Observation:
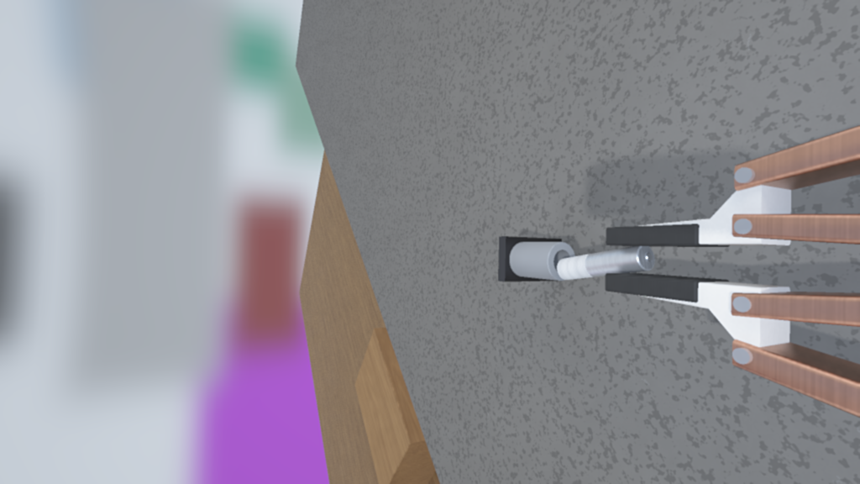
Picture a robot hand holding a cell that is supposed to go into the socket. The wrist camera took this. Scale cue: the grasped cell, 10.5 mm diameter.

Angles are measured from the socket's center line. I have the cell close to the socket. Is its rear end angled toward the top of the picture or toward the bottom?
Top
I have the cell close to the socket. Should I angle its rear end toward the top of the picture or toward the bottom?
Bottom
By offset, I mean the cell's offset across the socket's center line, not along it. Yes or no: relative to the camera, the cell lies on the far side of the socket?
No
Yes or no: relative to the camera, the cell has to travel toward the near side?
No
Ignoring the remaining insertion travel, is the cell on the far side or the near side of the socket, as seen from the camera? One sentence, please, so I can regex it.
It is on the near side.
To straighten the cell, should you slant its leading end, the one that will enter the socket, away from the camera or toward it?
toward
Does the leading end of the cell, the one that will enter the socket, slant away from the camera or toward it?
away
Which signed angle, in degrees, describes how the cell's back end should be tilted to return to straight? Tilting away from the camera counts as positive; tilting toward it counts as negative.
+2°
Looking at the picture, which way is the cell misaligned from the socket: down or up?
Down
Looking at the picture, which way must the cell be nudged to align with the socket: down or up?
Up
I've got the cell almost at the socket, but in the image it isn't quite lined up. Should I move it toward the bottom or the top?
top
